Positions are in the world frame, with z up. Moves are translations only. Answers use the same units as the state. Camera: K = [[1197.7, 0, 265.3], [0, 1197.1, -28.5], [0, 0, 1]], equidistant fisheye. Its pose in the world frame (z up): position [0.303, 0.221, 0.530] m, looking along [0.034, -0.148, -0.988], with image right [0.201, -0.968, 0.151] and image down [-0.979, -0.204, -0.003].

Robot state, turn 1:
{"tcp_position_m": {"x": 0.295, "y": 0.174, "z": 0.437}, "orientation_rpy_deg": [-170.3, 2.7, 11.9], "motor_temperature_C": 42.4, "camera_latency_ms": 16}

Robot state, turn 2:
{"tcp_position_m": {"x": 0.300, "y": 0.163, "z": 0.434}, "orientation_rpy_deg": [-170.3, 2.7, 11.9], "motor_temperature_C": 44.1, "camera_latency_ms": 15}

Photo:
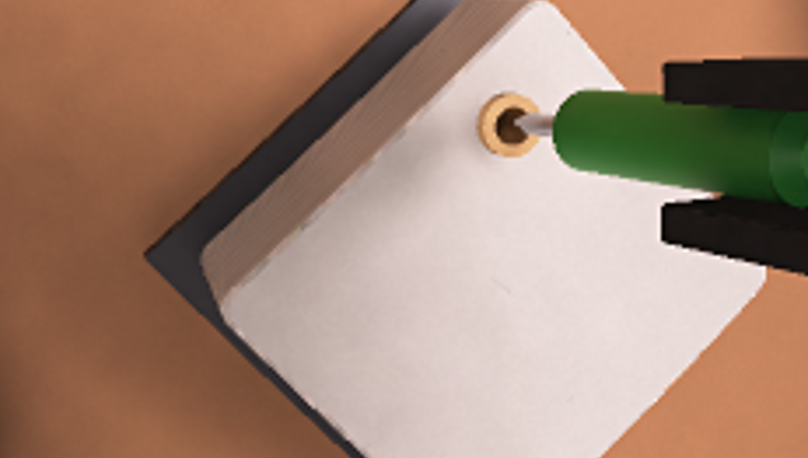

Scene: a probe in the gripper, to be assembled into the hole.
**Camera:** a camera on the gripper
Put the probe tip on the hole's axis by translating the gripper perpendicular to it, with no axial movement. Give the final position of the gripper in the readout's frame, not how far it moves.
{"x": 0.299, "y": 0.161, "z": 0.434}
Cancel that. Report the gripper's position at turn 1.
{"x": 0.295, "y": 0.174, "z": 0.437}
